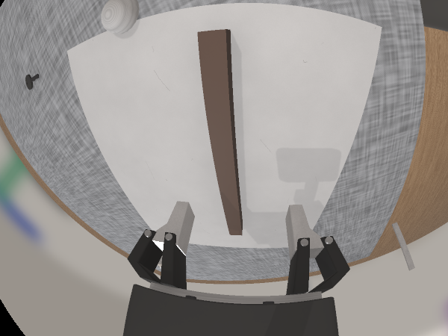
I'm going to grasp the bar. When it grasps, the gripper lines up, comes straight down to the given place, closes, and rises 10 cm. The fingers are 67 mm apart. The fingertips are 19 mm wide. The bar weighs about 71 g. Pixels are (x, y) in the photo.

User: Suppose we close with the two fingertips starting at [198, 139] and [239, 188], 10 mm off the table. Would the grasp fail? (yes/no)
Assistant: yes
